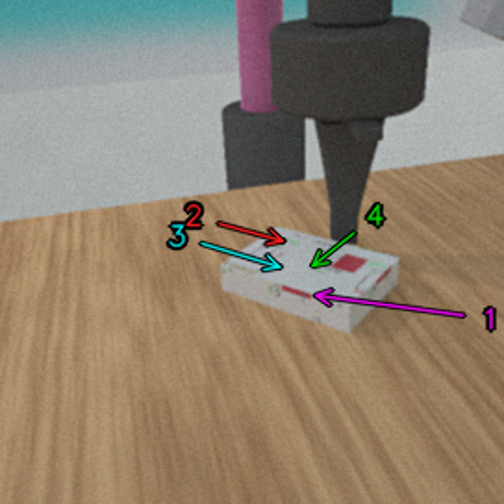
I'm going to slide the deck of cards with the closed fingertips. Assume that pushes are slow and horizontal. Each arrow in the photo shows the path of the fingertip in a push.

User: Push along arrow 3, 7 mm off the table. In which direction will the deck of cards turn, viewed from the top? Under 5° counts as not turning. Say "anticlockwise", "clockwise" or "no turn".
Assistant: no turn
